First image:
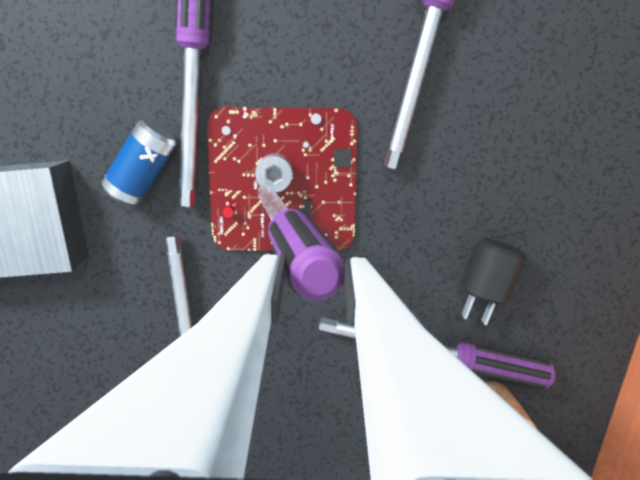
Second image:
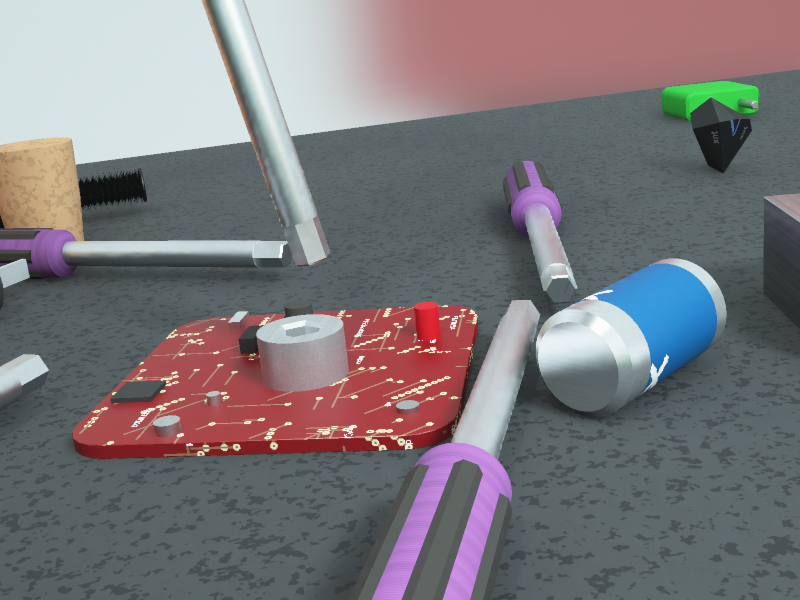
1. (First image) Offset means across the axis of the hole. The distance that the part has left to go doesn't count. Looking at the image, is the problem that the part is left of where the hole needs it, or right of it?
It's left of it.
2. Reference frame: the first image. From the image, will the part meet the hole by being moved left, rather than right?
No
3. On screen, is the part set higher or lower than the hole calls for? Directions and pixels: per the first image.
lower
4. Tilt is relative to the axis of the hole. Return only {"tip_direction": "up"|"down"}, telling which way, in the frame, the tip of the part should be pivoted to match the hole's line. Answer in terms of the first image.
{"tip_direction": "up"}
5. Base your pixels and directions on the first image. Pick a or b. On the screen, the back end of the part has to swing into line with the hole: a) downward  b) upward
a
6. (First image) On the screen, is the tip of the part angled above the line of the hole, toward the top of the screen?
No
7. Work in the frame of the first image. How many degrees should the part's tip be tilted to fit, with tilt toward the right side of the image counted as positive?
12°
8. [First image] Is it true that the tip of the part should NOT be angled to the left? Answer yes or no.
yes
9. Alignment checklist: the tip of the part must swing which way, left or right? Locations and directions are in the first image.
right
